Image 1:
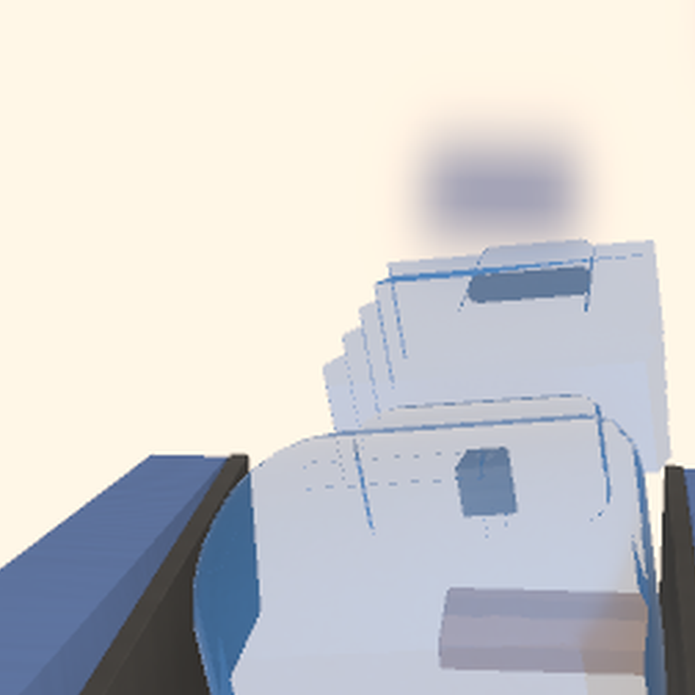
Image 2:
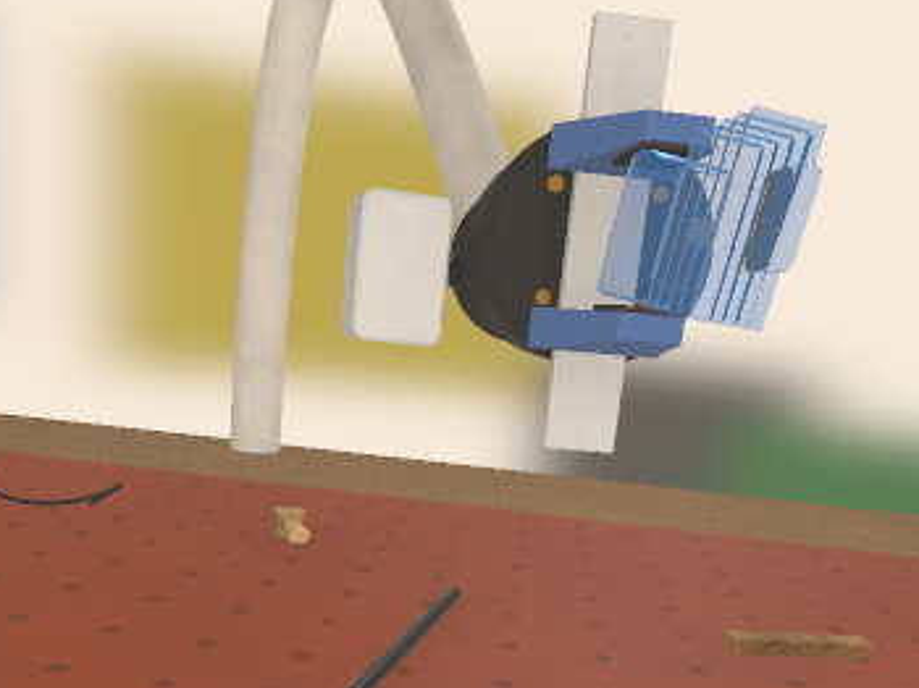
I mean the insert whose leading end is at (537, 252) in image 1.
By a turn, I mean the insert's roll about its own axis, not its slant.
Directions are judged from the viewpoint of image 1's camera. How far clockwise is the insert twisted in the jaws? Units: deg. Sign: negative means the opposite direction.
-8

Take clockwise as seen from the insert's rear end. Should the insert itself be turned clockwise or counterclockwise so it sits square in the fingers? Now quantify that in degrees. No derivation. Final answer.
8 degrees clockwise

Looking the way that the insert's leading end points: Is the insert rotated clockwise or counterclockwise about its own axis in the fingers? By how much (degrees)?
8 degrees counterclockwise

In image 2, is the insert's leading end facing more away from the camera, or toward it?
toward

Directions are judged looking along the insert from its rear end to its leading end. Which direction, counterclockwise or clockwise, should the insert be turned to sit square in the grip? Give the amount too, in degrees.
8 degrees clockwise
